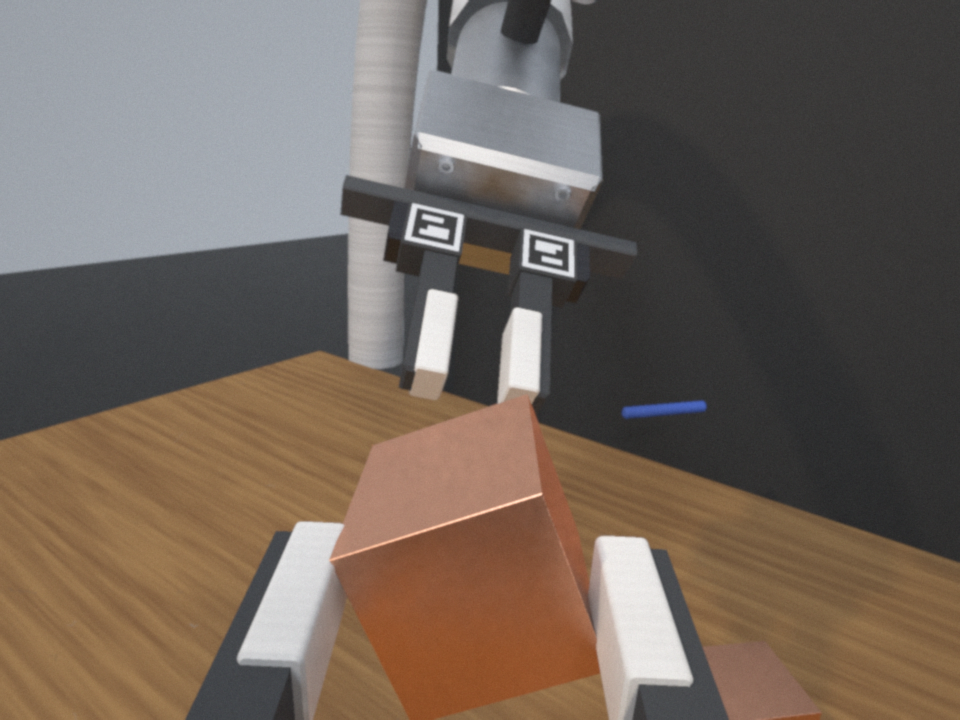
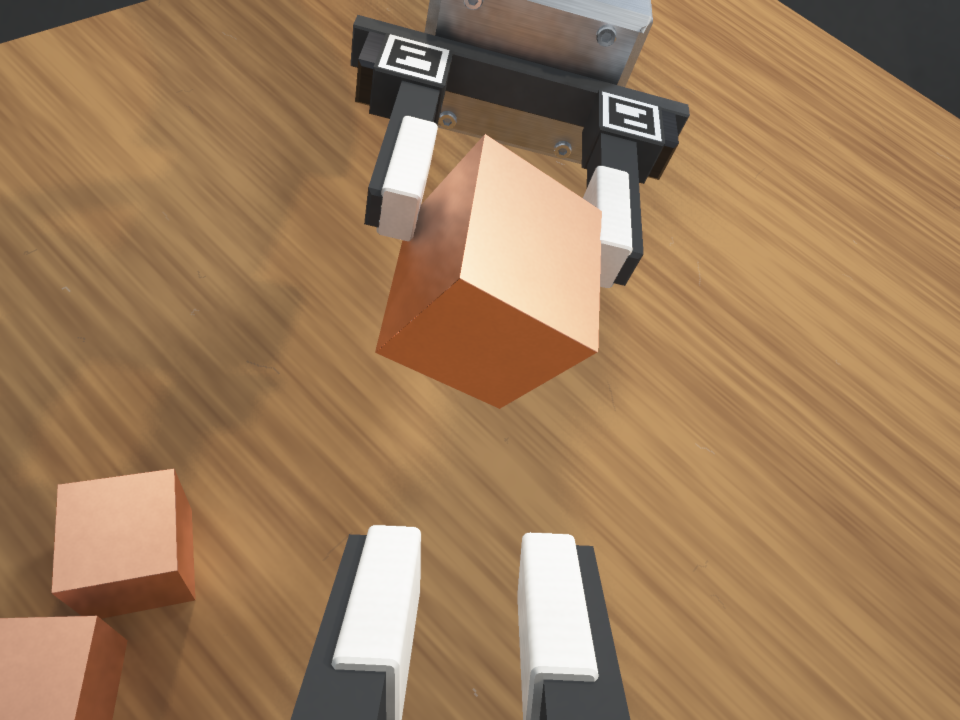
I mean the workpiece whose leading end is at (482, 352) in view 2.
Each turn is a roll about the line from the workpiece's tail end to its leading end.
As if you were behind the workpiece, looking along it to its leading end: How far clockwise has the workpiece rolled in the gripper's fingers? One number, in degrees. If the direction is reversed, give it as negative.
-23
